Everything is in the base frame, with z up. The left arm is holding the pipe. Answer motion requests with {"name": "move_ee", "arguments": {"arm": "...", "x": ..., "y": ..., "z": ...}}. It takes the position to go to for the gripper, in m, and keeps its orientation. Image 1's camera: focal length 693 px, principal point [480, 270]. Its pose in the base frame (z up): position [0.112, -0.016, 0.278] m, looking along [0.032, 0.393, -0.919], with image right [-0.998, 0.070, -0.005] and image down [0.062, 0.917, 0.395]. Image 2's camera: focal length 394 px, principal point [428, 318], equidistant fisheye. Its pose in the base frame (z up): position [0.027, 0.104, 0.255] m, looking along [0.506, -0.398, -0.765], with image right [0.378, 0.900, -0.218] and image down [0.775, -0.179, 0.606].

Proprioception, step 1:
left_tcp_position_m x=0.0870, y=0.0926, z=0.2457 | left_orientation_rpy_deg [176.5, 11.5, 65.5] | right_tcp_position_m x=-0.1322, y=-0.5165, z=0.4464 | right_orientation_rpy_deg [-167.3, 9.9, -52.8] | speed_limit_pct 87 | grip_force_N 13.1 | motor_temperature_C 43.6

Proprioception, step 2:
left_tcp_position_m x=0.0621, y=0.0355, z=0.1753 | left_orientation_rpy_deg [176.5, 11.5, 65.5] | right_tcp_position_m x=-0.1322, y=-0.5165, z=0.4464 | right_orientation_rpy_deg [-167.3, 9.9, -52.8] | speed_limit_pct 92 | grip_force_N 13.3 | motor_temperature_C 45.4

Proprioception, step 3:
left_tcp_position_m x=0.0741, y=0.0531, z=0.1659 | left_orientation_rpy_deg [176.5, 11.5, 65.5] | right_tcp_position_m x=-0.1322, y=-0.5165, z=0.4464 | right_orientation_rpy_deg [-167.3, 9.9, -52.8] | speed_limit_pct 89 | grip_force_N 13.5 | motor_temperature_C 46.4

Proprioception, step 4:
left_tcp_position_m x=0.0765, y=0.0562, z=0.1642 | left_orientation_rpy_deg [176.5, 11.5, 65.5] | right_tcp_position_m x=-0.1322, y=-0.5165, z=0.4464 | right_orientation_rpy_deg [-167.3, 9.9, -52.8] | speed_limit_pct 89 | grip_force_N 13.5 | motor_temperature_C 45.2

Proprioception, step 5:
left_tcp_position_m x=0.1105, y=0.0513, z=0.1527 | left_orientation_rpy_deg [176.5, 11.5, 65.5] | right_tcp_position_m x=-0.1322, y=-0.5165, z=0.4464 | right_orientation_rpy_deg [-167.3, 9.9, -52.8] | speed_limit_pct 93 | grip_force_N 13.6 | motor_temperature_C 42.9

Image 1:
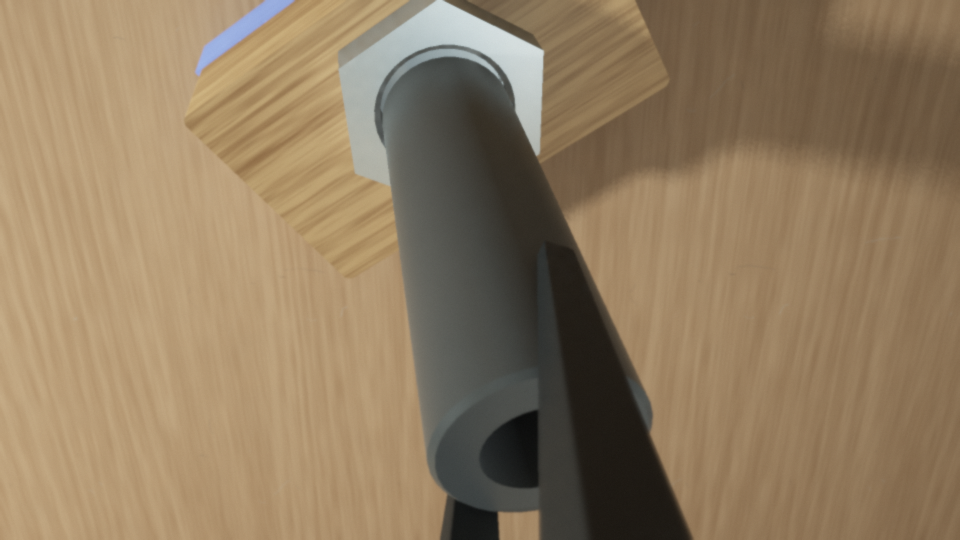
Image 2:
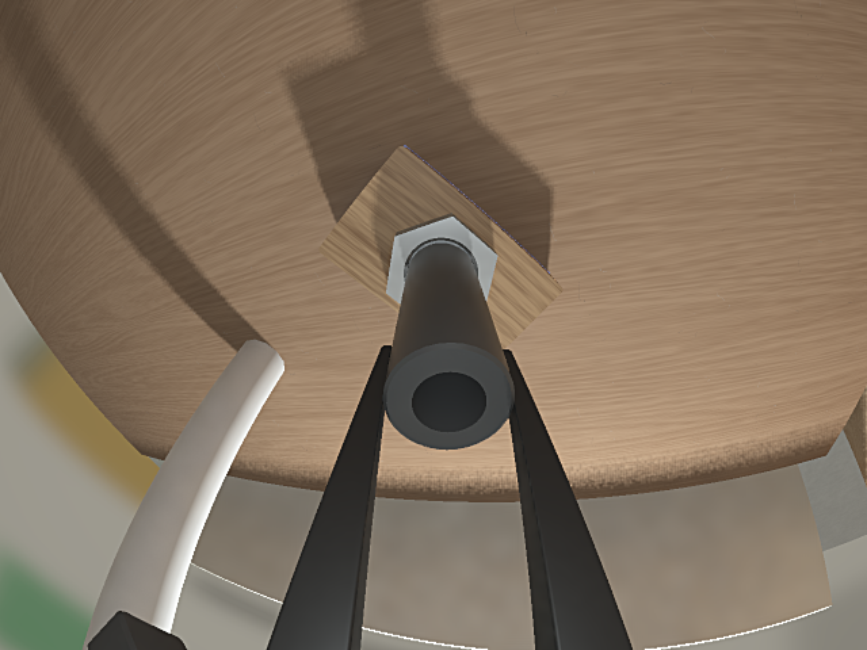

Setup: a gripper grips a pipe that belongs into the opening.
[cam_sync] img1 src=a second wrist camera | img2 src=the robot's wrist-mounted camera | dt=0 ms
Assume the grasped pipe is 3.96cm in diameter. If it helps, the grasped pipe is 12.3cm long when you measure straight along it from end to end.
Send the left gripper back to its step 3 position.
{"name": "move_ee", "arguments": {"arm": "left", "x": 0.0741, "y": 0.0531, "z": 0.1659}}

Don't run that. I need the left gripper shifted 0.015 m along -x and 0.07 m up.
{"name": "move_ee", "arguments": {"arm": "left", "x": 0.0955, "y": 0.0513, "z": 0.2227}}

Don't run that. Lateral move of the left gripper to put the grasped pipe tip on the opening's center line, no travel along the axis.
{"name": "move_ee", "arguments": {"arm": "left", "x": 0.1105, "y": 0.0513, "z": 0.1527}}
